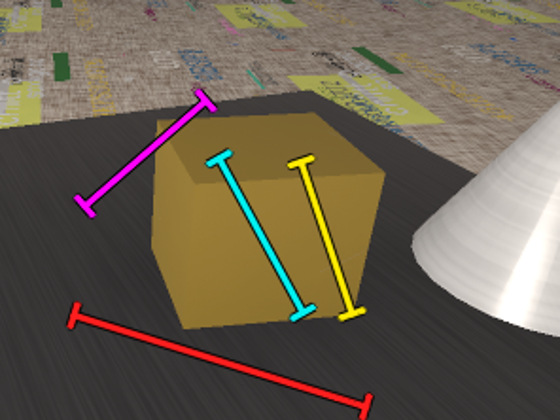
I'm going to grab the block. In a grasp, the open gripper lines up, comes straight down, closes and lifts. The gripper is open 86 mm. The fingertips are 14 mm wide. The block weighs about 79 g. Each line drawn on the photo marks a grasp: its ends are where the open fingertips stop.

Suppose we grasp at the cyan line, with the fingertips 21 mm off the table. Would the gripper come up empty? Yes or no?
No
